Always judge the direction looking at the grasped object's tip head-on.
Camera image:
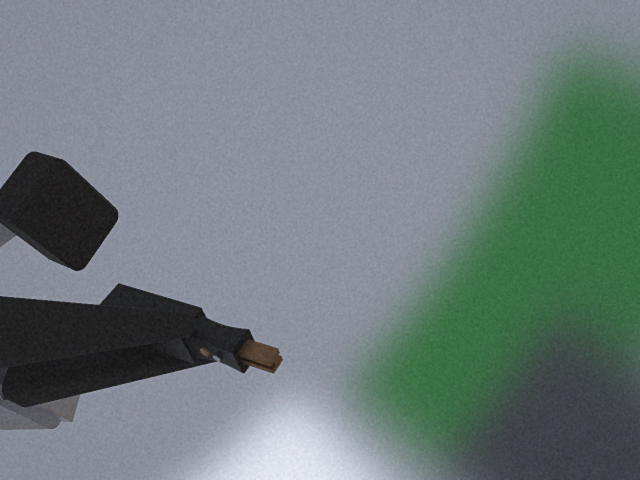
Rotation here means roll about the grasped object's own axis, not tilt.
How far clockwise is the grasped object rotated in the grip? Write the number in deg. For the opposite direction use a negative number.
15

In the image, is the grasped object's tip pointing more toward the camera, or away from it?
toward
